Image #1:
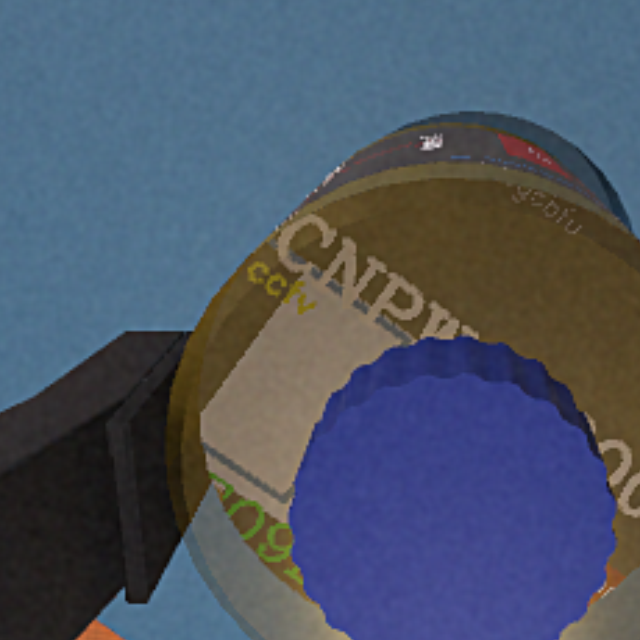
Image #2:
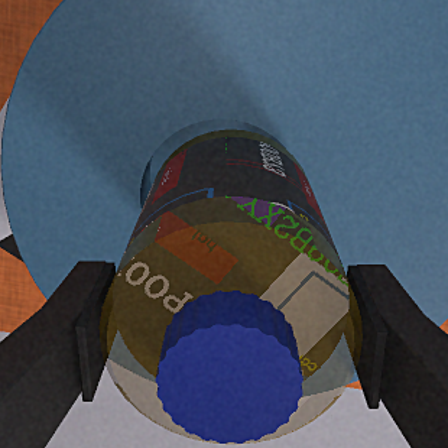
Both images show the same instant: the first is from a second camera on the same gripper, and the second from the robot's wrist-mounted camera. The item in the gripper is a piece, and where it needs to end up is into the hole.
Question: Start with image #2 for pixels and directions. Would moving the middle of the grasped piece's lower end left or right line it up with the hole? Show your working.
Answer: Leading end at (230, 207), hole at (221, 200)
Gap along the axis ≈ 6.7 mm
Pushed straight in, it lands at (230, 200)
Its miss has a component of 9.5 px right
Scale that way ≈ 2.87 px/mm
Offset = 9.5 / 2.87 = 3.3 mm
=> Left
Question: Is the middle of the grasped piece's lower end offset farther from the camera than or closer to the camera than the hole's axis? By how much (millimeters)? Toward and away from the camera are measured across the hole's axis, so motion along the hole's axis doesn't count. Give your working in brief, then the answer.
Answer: Leading end at (230, 207), hole at (221, 200)
Gap along the axis ≈ 6.7 mm
Pushed straight in, it lands at (230, 200)
Its miss has a component of 0.1 px farther from the camera
Scale that way ≈ 2.7 px/mm
Offset = 0.1 / 2.7 = 0.0 mm
=> 0.0 mm
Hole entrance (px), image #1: (472, 284)
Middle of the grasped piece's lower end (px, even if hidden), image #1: (452, 292)
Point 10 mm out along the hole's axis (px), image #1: (473, 297)
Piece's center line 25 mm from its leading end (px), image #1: (452, 329)
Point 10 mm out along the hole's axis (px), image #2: (220, 210)
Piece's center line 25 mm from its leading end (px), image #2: (230, 237)
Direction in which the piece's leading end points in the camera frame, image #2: [0.04, -0.38, 0.92]
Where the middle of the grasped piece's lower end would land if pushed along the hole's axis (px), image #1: (452, 283)
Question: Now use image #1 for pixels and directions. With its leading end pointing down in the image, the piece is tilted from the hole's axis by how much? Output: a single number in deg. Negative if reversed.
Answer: 0
